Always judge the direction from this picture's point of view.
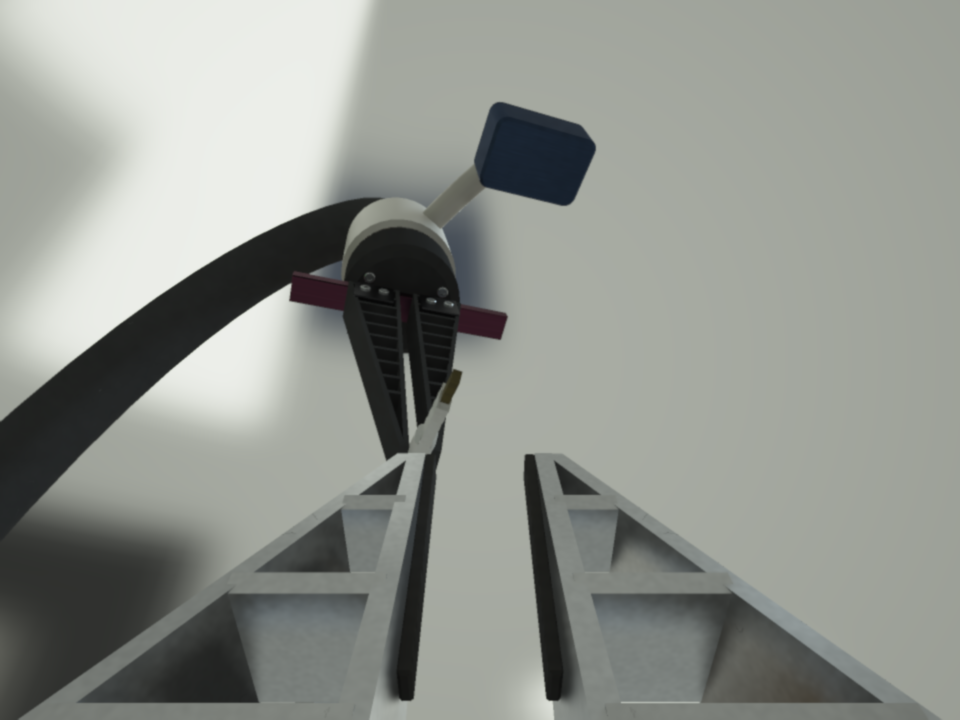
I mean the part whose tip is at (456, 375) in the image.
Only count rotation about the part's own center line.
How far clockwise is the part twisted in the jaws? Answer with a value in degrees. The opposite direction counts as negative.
11.2
